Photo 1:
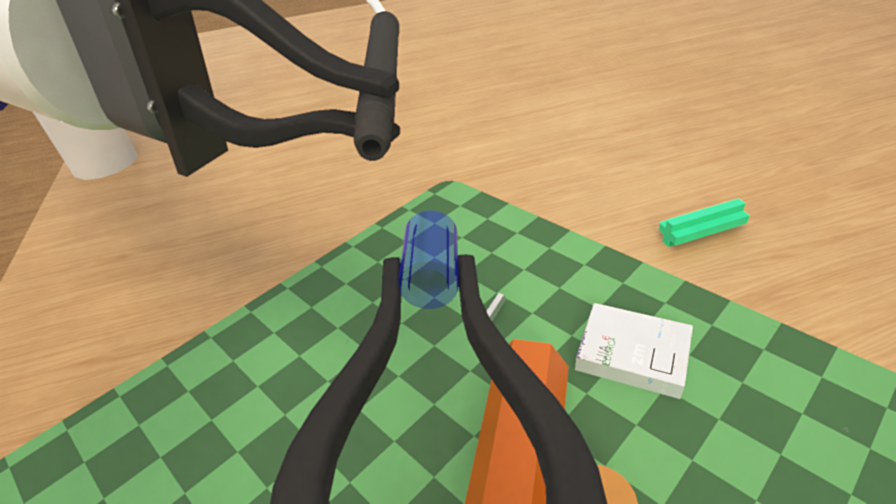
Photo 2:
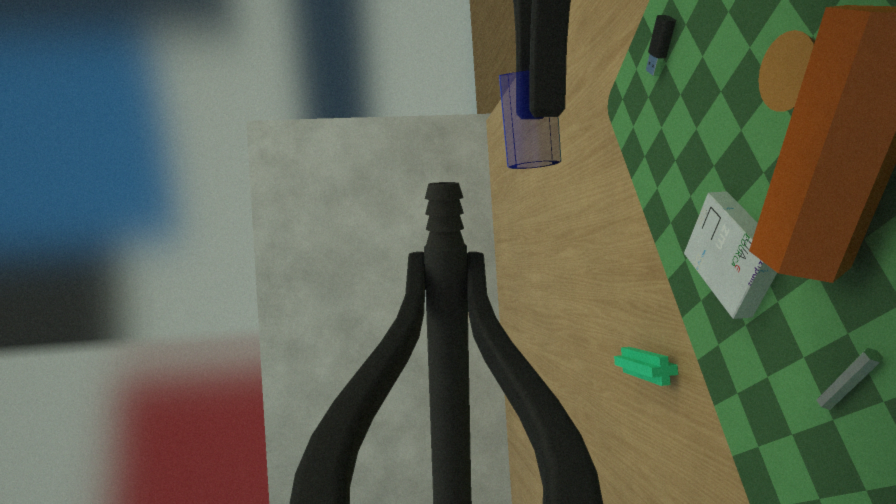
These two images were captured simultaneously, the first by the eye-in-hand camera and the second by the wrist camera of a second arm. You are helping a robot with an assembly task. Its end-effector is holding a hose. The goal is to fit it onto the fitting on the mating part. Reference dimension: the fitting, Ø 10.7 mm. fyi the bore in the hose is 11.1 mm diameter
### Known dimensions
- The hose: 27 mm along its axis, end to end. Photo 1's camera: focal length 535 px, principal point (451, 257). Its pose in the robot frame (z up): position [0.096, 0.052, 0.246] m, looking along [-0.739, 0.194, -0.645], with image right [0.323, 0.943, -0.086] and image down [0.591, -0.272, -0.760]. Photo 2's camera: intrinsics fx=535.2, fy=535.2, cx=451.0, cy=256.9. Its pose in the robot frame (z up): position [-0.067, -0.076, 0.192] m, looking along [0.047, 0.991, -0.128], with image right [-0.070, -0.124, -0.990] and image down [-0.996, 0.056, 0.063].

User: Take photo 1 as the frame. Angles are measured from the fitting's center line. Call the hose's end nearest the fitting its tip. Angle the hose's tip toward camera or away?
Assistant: toward
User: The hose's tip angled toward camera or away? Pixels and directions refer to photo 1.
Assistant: away
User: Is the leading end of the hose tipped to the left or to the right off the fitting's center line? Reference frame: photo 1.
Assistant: right
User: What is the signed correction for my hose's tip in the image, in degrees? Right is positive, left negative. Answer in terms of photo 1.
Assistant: -4°
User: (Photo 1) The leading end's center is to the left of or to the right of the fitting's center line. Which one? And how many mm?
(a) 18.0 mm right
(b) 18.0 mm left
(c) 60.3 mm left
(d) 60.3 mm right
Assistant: a
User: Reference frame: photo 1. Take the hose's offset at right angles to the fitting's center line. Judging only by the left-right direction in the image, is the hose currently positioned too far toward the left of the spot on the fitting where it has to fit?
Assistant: No
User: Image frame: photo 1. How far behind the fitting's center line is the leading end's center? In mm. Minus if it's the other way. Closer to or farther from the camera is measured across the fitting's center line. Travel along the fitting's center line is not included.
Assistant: 26.9
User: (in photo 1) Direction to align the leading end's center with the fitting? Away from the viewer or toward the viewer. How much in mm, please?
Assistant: 26.9 mm toward
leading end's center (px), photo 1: (431, 232)
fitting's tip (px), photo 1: (371, 148)
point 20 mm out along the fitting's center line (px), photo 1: (367, 187)
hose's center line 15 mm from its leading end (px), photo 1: (429, 260)
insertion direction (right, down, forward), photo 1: [-0.06, -0.65, 0.76]
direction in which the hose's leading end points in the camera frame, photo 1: [0.00, -0.57, 0.82]
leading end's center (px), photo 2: (534, 164)
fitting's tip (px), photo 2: (443, 183)
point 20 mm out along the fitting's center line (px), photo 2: (441, 107)
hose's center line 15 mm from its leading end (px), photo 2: (530, 113)
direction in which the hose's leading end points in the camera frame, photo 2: [0.12, 0.95, 0.28]
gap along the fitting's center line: 3.5 mm
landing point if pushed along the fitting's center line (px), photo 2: (534, 176)
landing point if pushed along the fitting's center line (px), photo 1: (430, 226)
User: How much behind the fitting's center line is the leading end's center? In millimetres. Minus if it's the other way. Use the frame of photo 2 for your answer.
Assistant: 19.3
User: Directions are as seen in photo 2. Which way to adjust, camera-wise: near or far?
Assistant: Near.
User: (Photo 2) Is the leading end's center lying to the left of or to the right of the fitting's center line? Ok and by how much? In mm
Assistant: 25.9 mm right
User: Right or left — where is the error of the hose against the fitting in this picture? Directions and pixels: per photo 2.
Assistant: Right
